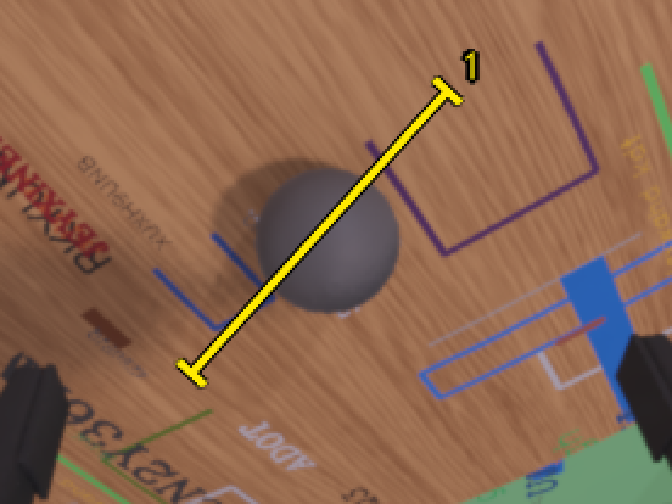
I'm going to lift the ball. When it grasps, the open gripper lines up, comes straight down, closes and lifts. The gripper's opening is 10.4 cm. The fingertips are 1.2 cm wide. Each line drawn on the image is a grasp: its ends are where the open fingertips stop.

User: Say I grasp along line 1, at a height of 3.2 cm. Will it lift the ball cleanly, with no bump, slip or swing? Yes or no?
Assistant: No
